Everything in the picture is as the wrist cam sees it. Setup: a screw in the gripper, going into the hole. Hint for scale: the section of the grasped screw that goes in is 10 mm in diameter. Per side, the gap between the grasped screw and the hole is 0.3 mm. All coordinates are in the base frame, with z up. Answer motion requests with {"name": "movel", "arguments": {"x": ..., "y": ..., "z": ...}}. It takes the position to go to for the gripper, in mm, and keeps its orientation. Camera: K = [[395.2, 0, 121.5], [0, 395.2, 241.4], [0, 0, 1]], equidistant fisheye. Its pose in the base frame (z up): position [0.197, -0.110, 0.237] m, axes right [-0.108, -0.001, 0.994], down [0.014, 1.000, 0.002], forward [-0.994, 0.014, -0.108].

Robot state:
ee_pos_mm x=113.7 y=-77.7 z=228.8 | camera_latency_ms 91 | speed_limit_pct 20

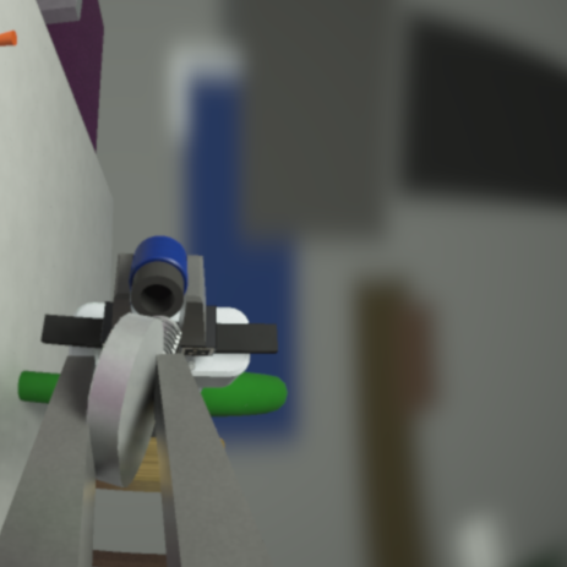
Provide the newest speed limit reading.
20%

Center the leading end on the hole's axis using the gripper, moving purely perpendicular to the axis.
{"name": "movel", "arguments": {"x": 111.6, "y": -73.1, "z": 226.4}}
